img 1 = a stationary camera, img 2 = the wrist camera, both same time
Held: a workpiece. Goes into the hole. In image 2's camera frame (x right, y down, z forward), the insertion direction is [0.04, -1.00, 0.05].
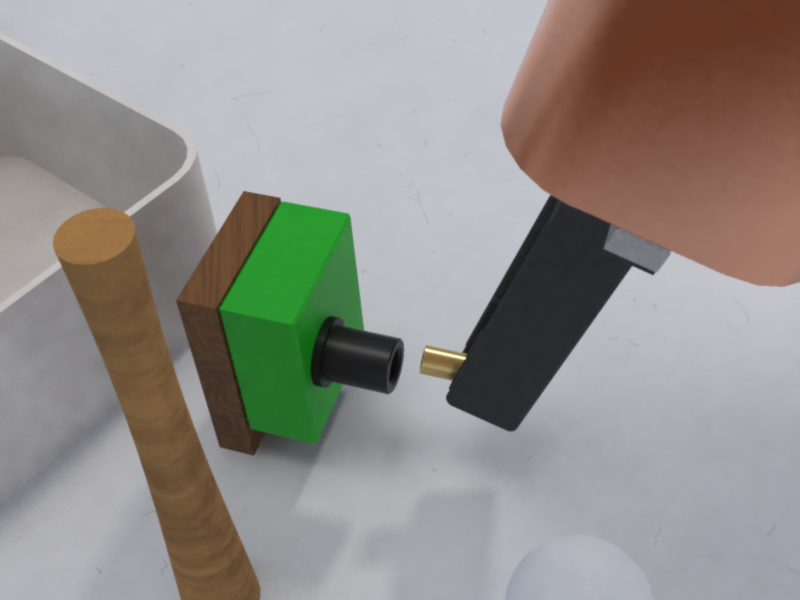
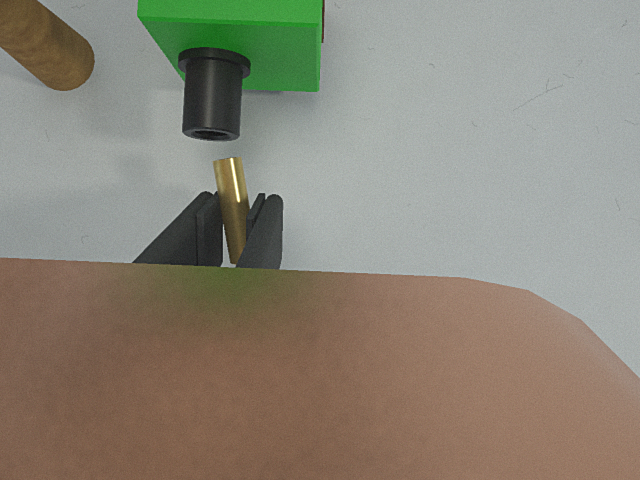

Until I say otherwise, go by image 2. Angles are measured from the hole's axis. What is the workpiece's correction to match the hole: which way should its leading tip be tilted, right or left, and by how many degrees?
Right, 12.8 degrees
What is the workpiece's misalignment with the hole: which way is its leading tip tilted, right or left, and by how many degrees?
Left, 12.8 degrees
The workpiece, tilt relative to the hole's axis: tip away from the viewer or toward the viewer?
Toward
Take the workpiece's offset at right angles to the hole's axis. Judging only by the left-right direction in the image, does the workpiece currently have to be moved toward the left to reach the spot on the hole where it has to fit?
Yes
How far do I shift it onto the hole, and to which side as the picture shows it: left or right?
4.5 mm to the left
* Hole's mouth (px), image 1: (395, 366)
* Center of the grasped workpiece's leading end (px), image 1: (422, 359)
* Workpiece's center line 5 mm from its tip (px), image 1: (440, 363)
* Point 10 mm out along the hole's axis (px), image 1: (432, 374)
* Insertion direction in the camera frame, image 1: [-0.95, -0.19, 0.25]
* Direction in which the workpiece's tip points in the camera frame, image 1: [-0.97, -0.22, -0.05]
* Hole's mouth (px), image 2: (210, 135)
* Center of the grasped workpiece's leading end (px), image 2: (226, 158)
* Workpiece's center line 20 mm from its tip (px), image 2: (239, 232)
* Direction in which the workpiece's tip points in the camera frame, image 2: [-0.14, -0.97, -0.19]
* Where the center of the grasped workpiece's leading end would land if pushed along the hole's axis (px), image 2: (228, 136)
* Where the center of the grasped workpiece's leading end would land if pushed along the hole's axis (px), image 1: (401, 354)
